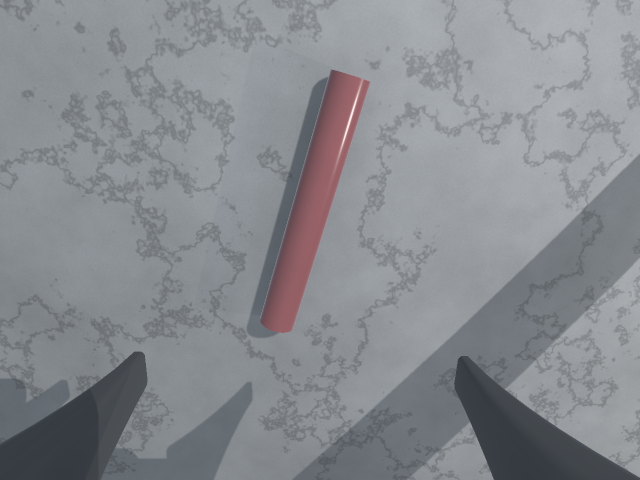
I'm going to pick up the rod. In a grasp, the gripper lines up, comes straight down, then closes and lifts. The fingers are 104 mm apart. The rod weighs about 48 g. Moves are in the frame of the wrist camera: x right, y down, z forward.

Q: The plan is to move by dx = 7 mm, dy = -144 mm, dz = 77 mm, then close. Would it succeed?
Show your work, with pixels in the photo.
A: Open fingertips: (219, 38) and (423, 46)
Their height above the table: 6 mm
Way in: clear.
Between the pads: nothing. They close 6 mm to the side of it.
Answer: No.
